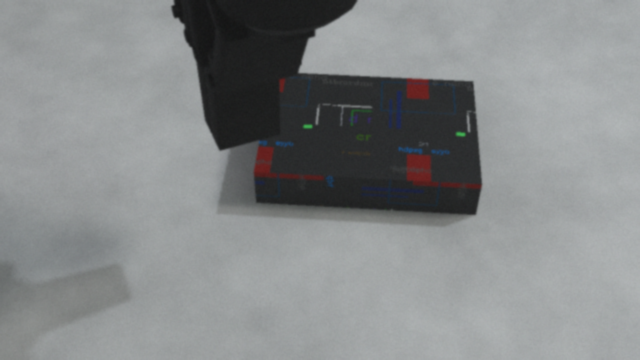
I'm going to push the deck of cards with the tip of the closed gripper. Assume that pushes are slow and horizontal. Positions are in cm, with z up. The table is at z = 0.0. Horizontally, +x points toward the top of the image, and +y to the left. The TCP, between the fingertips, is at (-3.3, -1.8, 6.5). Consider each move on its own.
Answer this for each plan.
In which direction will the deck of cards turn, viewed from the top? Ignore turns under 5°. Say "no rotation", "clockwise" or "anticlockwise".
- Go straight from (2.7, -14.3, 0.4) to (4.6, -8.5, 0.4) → anticlockwise
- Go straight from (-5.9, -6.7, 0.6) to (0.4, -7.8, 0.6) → anticlockwise
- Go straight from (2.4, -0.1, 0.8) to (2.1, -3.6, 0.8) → no rotation
